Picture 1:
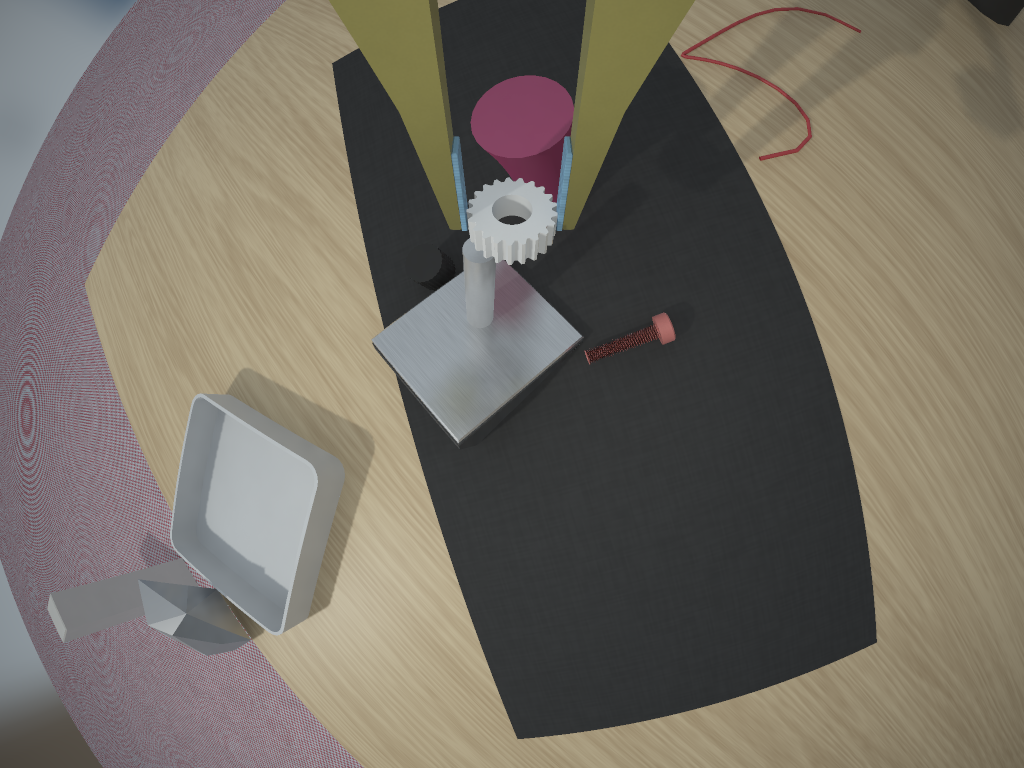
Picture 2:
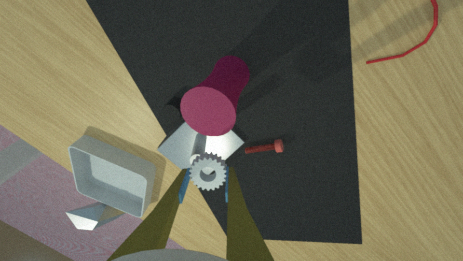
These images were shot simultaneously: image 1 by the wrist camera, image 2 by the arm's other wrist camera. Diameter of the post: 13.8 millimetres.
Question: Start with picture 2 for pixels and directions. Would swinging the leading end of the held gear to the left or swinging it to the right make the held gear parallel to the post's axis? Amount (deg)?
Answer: Left, 3°
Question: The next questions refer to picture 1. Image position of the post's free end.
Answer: (479, 249)
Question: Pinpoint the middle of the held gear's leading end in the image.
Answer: (512, 229)
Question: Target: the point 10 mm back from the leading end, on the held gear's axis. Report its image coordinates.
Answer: (512, 213)
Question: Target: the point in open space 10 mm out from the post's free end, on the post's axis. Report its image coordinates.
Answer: (479, 234)
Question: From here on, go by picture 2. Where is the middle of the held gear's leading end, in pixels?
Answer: (209, 167)
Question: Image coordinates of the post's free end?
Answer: (196, 160)
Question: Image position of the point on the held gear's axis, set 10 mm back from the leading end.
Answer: (208, 173)
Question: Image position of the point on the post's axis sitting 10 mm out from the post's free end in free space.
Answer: (196, 165)
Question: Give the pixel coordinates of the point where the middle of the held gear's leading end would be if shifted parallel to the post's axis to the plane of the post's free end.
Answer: (209, 160)
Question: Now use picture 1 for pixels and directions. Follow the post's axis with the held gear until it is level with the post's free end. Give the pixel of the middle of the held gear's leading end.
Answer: (510, 250)
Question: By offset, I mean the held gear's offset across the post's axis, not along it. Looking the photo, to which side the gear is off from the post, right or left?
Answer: Right
